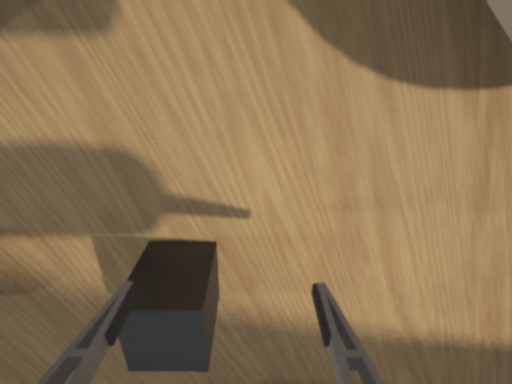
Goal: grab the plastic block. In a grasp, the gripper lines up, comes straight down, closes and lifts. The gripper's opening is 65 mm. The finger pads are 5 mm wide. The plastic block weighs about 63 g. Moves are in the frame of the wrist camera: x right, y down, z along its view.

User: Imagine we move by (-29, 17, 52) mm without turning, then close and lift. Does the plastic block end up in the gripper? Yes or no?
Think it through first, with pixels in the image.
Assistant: Open fingertips: (126, 285) and (242, 285)
Their height above the table: 9 mm
Way in: clear.
The fingers overlap it by 38 mm from their tips.
Width at the pads: 36 mm
Once gripped, the pads press on it head-on.
Weight: about 63 g
Center of mass: (176, 300), 4 mm horizontally from the middle of where it's gripped
The pads can hold that.
Answer: Yes
